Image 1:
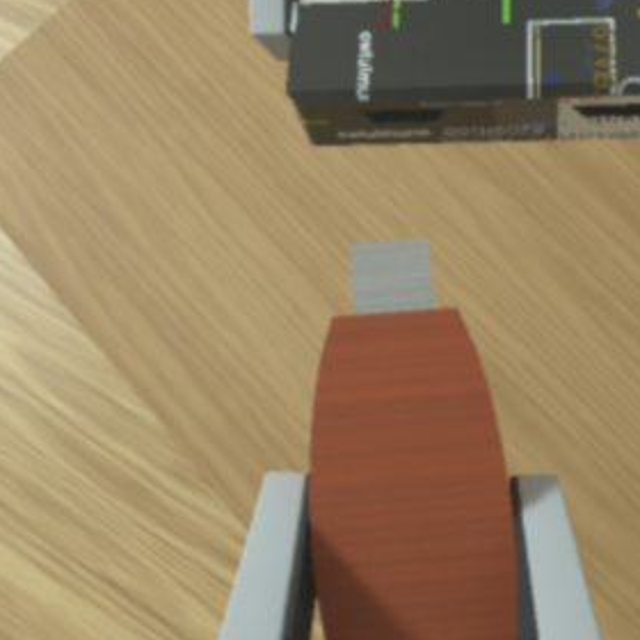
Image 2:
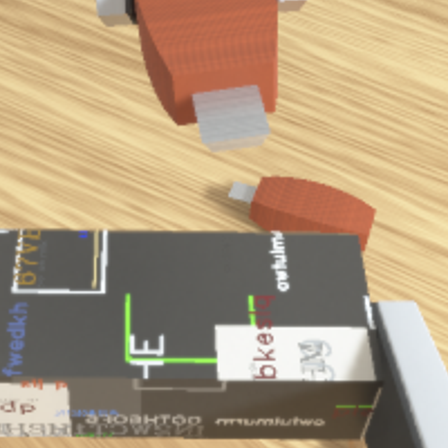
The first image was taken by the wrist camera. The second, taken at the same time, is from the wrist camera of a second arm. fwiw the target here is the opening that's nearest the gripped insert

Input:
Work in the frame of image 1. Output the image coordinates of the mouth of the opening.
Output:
(404, 116)
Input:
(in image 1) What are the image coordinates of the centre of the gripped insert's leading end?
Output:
(388, 244)
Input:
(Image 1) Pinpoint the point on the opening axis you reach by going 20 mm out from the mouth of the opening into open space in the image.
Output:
(400, 241)
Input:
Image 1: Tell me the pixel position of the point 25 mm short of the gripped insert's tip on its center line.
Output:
(402, 418)
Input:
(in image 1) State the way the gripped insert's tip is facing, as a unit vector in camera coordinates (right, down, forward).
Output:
[-0.08, -0.95, 0.30]
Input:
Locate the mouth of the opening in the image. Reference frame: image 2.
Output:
(234, 248)
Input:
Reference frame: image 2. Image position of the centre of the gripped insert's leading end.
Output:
(236, 143)
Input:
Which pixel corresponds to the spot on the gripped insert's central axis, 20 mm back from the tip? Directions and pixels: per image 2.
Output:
(217, 62)
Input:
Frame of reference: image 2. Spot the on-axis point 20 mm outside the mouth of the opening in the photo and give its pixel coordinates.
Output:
(226, 146)
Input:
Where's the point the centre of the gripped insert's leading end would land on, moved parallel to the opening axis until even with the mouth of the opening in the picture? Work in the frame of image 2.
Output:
(245, 248)
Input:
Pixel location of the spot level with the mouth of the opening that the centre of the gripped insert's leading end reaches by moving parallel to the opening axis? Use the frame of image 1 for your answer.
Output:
(393, 116)
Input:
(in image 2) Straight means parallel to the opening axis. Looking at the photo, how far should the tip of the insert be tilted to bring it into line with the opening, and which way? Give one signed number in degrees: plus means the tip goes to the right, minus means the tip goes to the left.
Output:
-6.4°
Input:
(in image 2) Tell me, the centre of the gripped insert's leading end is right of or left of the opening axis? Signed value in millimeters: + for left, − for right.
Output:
-1.6
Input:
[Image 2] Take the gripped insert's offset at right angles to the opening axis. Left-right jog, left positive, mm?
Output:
1.6 mm
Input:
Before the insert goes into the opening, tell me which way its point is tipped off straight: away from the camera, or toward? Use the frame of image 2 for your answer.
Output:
Toward
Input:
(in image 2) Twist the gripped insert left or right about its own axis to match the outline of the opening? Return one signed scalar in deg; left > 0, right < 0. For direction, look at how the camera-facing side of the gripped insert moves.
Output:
-6.5
